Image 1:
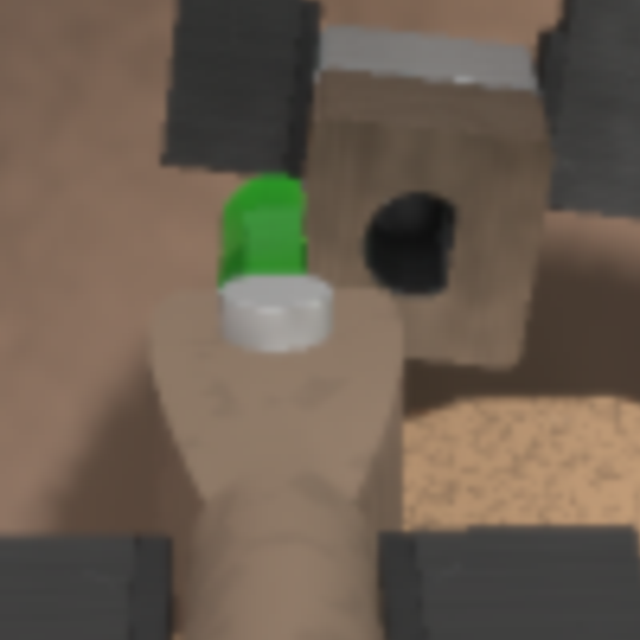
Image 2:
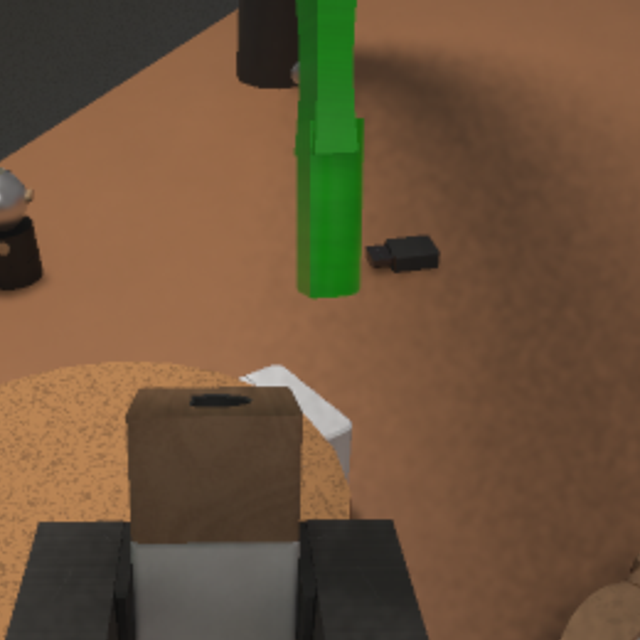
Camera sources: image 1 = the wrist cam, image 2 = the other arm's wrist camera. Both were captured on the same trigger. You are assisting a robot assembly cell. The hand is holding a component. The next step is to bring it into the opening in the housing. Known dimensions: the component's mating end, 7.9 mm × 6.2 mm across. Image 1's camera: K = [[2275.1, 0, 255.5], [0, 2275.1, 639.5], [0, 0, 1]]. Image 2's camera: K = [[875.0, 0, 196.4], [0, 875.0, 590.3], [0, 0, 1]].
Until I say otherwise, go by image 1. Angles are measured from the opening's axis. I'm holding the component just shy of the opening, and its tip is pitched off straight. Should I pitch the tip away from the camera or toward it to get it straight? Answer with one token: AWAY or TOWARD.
TOWARD
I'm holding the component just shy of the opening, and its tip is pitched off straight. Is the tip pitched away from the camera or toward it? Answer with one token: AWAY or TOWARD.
AWAY
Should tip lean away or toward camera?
toward
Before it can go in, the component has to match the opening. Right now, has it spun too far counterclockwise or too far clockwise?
counterclockwise
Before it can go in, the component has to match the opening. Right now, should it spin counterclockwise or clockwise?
clockwise
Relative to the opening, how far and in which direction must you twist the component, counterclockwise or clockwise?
Twist it 7° clockwise.
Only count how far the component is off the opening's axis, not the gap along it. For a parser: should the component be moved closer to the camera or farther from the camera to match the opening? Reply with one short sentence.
It should be moved farther from the camera.
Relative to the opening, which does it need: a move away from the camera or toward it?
away
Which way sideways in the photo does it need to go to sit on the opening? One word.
right
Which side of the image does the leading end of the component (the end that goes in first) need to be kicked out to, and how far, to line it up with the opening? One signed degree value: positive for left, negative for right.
-3°
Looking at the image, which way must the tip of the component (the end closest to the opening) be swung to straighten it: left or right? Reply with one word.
right
